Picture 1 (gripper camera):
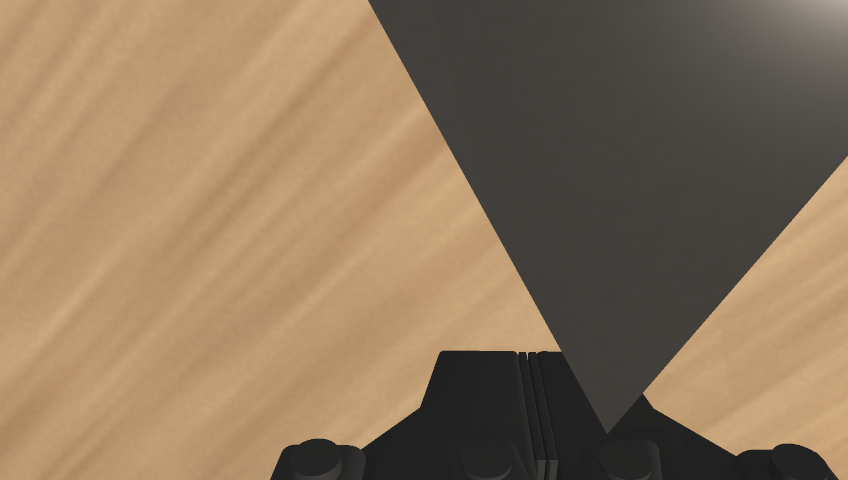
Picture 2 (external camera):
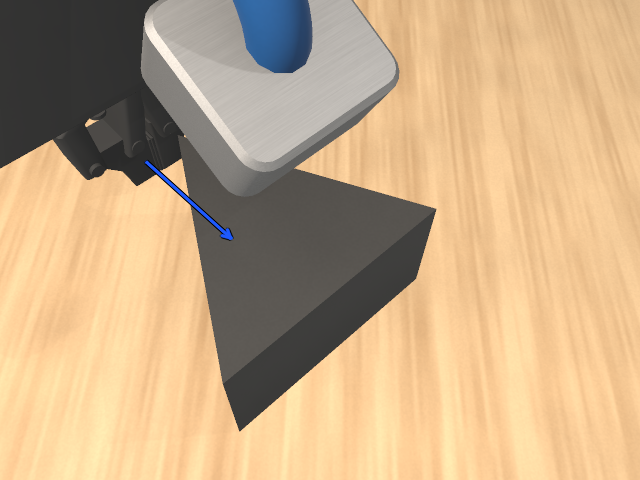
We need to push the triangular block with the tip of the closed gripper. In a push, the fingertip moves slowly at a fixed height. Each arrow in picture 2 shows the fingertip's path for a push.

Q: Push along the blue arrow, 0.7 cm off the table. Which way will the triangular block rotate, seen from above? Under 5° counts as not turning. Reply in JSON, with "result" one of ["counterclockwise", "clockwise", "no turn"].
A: {"result": "no turn"}
